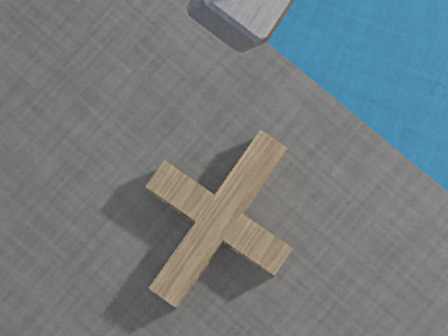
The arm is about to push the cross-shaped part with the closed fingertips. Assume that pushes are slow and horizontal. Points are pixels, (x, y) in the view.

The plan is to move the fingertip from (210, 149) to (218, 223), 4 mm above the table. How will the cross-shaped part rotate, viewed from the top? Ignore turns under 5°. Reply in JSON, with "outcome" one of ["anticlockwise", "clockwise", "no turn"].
{"outcome": "no turn"}
